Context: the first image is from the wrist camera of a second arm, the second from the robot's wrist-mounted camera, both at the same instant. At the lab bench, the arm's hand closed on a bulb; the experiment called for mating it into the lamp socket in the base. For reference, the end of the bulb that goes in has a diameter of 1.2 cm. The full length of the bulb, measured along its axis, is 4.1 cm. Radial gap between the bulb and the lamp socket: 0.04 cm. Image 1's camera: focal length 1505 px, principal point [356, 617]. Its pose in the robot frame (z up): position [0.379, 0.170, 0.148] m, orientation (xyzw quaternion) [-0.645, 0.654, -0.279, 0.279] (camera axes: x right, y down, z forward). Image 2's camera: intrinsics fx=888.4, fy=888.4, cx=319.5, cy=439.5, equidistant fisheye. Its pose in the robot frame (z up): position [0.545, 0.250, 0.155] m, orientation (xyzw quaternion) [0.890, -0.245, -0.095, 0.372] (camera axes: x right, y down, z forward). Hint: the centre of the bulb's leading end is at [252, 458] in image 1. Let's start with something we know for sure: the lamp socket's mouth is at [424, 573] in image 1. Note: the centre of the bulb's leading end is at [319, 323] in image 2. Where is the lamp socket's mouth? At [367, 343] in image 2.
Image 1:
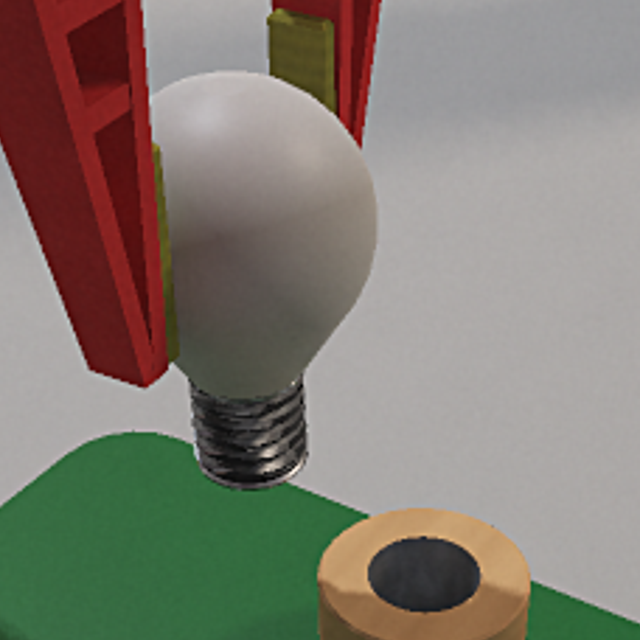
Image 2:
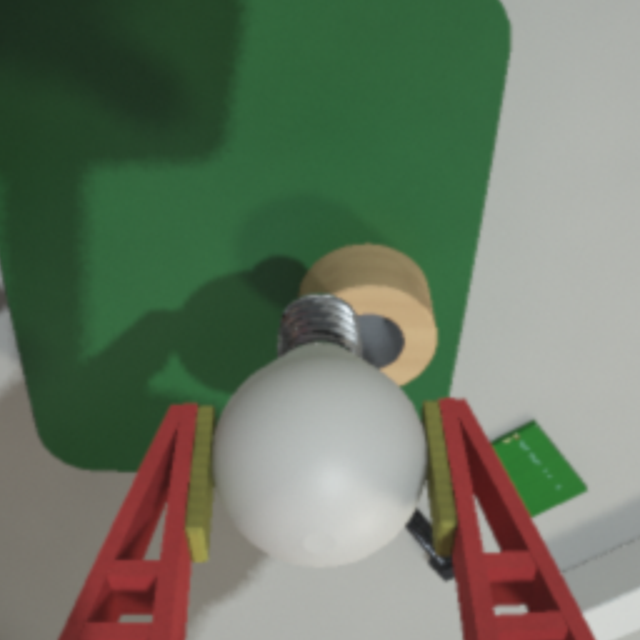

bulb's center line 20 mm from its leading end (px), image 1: [239, 294]
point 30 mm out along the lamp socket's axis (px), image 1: [432, 346]
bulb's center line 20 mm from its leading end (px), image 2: [319, 417]
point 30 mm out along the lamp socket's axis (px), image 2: [378, 471]
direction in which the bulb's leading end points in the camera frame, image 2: [0.00, -0.71, 0.71]
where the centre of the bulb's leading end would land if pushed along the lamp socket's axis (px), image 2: [318, 264]
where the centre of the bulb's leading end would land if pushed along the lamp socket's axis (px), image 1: [259, 569]

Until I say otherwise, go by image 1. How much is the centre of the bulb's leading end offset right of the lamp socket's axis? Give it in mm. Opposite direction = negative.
-19
